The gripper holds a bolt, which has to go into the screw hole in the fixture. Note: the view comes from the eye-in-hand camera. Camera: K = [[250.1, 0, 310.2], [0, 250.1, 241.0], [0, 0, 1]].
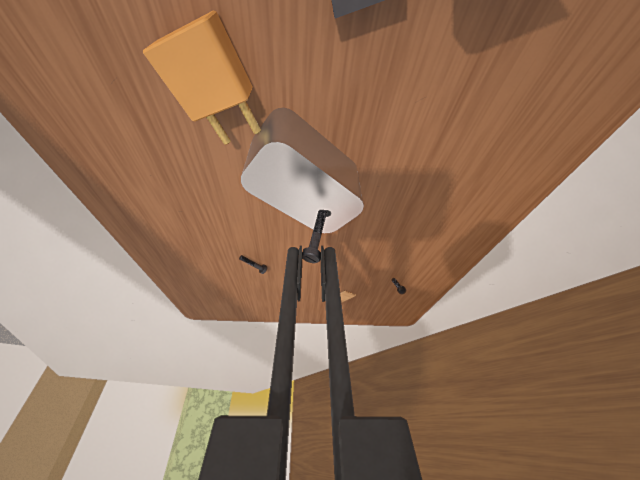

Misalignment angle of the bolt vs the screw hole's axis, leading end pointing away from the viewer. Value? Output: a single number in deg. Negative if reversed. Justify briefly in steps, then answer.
Leading end at (322,212)
20 mm back along its center line: (314,242)
If it were straight, that would be at (323,240)
The difference has a component of 2.2 px away from the viewer
At about 1.24 px/mm, that's 2.2 / 1.24 = 1.8 mm
Its tail end leans asin(1.8 / 20) = 5° that way, so its leading end points toward the viewer
So: -5

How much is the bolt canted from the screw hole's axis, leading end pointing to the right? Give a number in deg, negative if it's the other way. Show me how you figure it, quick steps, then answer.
Leading end at (322,212)
20 mm back along its center line: (314,242)
If it were straight, that would be at (323,240)
The difference has a component of 8.6 px to the left
At about 2.01 px/mm, that's 8.6 / 2.01 = 4.3 mm
Its tail end leans asin(4.3 / 20) = 12° that way, so its leading end points to the right
So: 12

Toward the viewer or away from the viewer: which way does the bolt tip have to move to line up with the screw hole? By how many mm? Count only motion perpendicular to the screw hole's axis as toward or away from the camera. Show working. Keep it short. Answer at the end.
Leading end at (322,212), screw hole at (326,213)
Gap along the axis ≈ 7.2 mm
Pushed straight in, it lands at (322,202)
Its miss has a component of 10.8 px toward the viewer
Scale that way ≈ 1.26 px/mm
Offset = 10.8 / 1.26 = 8.6 mm
So: away, 8.6 mm

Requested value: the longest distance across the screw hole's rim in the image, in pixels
10 px

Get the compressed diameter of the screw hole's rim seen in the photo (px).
7 px

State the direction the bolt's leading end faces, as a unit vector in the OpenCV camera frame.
[0.22, -0.82, 0.52]

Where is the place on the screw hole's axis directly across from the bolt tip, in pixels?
(326,222)
